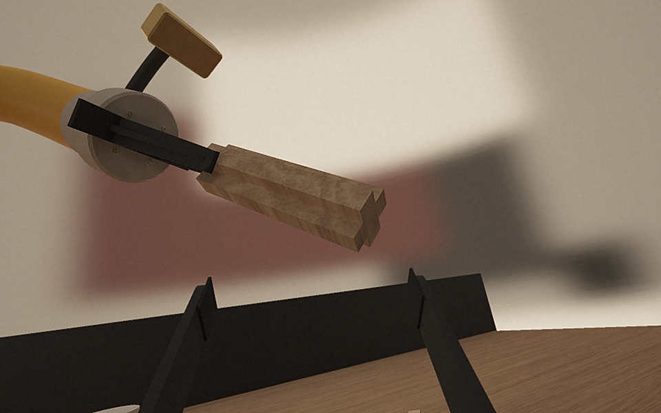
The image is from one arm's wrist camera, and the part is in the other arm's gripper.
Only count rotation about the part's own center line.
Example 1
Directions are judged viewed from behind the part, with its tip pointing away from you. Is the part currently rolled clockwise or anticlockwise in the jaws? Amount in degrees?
Anticlockwise, 27°

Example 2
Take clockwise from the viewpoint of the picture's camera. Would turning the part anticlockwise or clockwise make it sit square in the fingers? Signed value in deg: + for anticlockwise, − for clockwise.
27

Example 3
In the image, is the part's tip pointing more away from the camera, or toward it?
Toward
